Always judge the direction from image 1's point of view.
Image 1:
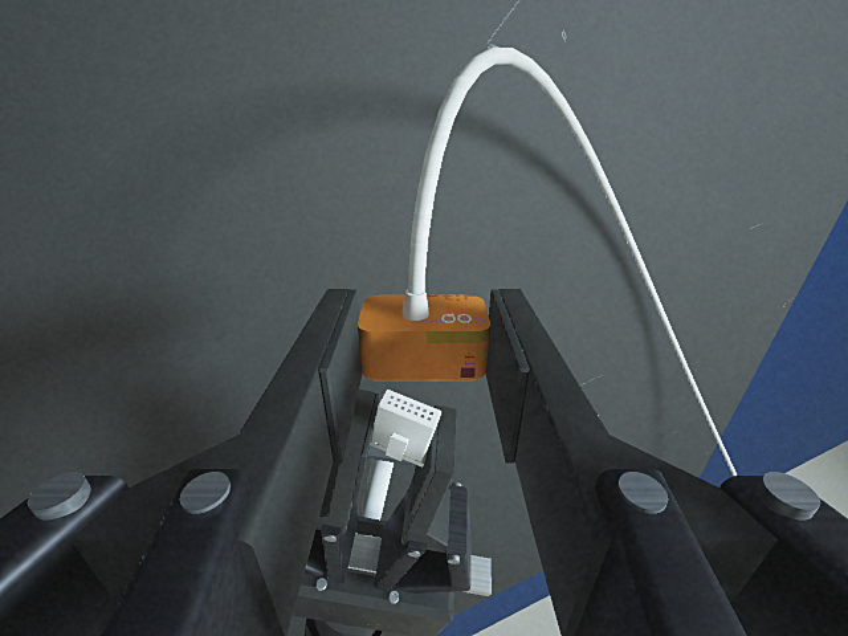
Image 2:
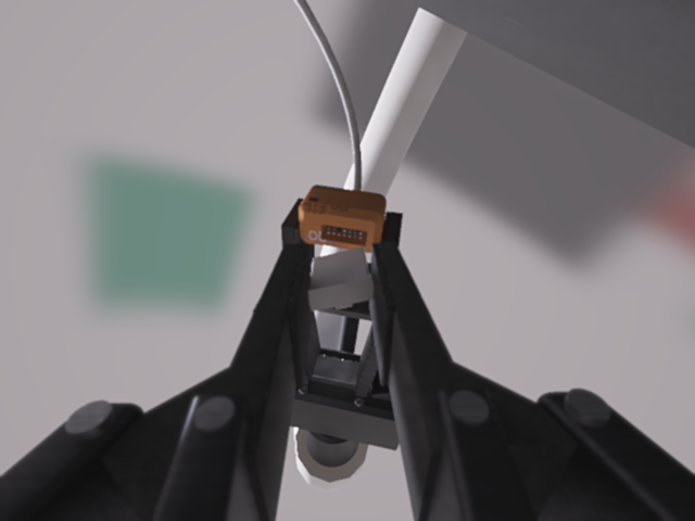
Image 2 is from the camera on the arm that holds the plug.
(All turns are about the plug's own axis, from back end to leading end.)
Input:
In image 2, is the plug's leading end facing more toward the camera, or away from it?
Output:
Away
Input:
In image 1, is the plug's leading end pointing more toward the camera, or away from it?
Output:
Toward
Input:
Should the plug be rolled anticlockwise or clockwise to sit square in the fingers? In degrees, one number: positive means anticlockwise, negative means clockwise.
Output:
13
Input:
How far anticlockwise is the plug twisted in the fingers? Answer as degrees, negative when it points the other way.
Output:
-13
